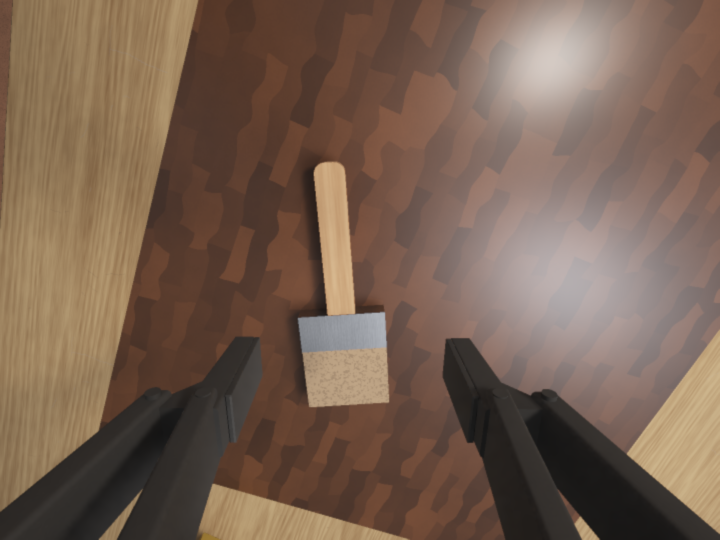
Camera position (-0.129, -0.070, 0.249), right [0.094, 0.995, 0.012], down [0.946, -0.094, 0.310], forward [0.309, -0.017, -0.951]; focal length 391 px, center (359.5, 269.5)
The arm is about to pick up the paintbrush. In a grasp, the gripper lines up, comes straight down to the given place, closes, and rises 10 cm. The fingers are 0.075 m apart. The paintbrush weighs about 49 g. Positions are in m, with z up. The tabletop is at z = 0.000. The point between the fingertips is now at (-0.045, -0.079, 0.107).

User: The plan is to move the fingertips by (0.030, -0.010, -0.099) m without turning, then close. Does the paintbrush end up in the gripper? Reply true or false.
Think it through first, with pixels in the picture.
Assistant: Open fingertips: (287, 320) and (398, 320)
Their height above the table: 0.009 m
Way in: clear.
The fingers overlap it by 0.004 m from their tips.
Width at the pads: 0.058 m
Once gripped, the pads press on it head-on.
Weight: about 49 g
Center of mass: (342, 319), 0.001 m horizontally from the middle of where it's gripped
The pads can hold that.
Answer: true
